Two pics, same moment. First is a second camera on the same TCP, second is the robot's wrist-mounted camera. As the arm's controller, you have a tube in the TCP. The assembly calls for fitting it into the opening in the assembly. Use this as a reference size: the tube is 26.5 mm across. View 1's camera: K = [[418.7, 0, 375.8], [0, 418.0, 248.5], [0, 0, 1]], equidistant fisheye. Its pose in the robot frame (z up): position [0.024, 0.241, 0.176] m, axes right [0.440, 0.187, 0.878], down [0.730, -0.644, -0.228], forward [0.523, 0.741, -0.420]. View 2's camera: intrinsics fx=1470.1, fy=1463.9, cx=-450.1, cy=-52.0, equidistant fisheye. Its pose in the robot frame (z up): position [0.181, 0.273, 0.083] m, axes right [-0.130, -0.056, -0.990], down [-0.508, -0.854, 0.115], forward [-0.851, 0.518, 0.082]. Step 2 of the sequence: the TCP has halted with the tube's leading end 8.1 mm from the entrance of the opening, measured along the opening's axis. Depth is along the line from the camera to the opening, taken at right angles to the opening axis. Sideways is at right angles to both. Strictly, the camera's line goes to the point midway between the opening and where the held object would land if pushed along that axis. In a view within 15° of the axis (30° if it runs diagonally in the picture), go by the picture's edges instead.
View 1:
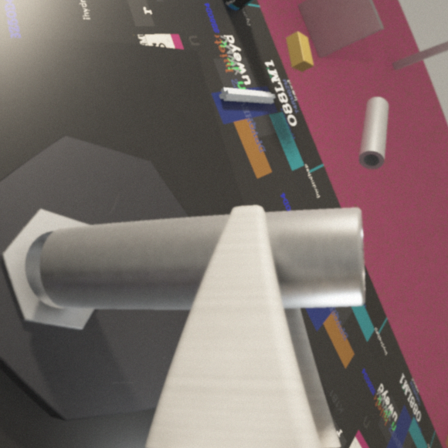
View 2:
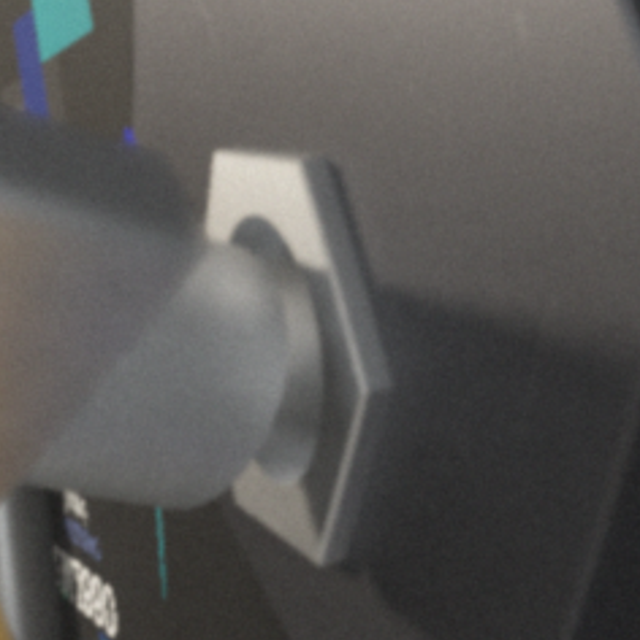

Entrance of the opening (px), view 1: (59, 268)
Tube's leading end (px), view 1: (65, 267)
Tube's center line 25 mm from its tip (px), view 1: (122, 265)
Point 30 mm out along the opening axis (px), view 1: (92, 249)
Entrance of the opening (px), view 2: (266, 349)
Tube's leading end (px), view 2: (196, 375)
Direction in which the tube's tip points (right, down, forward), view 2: [0.94, 0.30, 0.16]
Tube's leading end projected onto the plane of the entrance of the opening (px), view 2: (271, 361)
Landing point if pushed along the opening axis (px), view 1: (58, 272)
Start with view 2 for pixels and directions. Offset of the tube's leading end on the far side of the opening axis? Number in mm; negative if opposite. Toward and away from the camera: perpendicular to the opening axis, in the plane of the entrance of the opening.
-0.7
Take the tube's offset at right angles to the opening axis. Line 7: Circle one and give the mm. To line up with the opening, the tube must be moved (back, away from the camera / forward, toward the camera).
Back, away from the camera, 0.7 mm
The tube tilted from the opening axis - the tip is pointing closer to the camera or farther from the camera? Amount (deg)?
22° farther
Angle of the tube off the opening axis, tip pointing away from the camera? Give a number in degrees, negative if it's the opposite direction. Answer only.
22
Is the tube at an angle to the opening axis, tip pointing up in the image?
No
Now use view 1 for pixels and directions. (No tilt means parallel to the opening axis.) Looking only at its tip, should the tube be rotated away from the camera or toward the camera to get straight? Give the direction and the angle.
Away from the camera, 21°
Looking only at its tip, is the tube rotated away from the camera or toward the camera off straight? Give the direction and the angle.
Toward the camera, 21°
